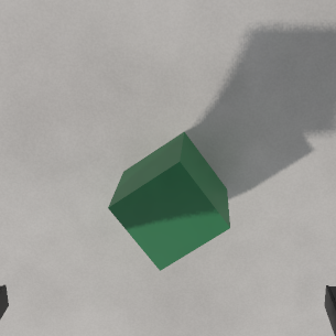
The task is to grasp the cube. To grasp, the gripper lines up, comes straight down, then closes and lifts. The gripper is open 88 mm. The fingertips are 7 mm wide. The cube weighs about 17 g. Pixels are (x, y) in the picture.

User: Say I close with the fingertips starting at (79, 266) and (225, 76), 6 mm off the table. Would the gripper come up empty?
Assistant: No.
